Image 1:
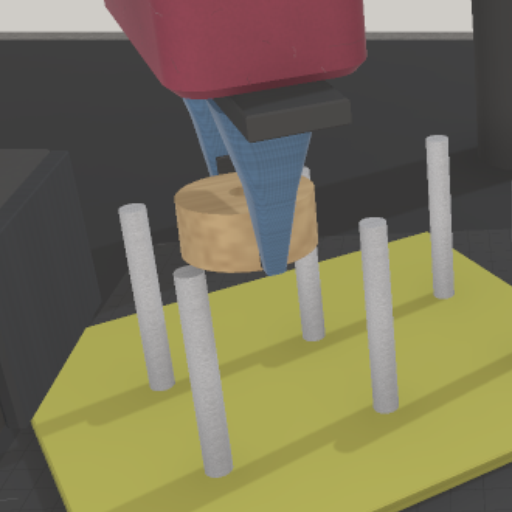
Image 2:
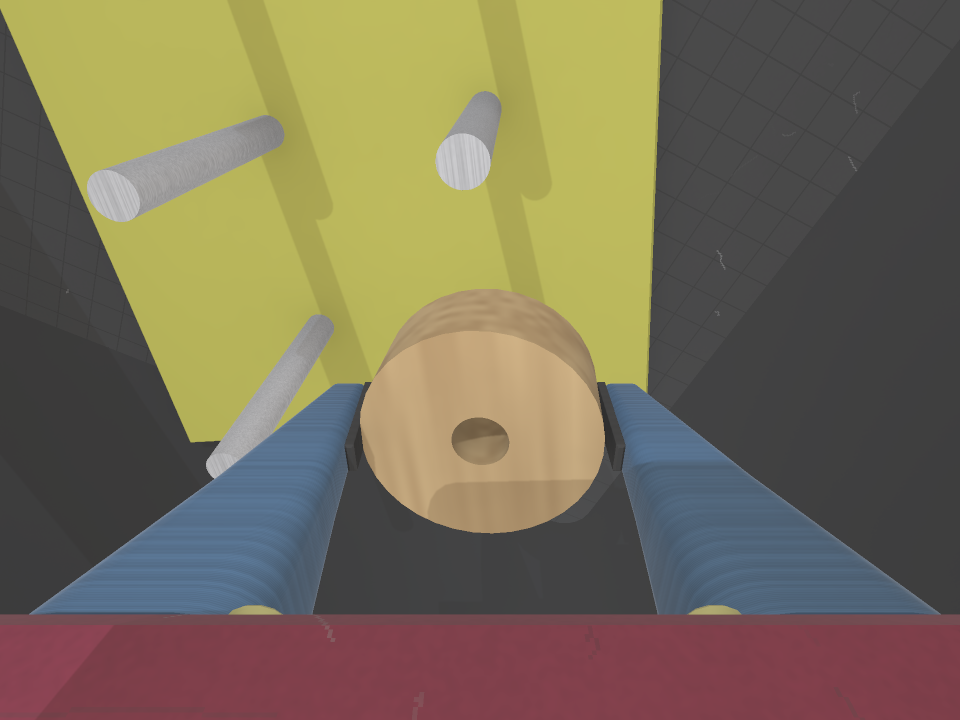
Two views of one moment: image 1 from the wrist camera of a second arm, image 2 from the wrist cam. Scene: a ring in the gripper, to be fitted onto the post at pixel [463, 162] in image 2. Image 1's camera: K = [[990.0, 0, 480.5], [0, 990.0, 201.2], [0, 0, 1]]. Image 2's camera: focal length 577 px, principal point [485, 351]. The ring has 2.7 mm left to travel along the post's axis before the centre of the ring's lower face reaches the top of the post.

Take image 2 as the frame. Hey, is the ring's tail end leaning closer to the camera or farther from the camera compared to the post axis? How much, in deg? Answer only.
closer, 1 deg

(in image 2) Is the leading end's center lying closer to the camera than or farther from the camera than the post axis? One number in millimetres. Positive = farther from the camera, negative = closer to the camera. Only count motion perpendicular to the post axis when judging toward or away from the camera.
+37.3

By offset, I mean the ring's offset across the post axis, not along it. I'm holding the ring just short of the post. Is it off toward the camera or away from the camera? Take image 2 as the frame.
It's off away from the camera.

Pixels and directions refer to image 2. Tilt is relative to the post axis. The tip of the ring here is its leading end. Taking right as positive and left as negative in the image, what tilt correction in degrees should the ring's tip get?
-2°

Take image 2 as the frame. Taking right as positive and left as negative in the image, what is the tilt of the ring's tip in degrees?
2°

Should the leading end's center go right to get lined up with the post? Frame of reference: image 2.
no

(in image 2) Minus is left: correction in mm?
-10.1 mm
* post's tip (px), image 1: [372, 222]
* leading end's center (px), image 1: [250, 246]
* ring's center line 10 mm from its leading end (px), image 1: [247, 213]
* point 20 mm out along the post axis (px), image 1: [368, 160]
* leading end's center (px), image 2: [489, 386]
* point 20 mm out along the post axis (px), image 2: [449, 195]
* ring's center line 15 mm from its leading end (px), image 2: [481, 436]
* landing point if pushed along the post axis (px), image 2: [489, 378]
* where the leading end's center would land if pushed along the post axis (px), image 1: [251, 255]
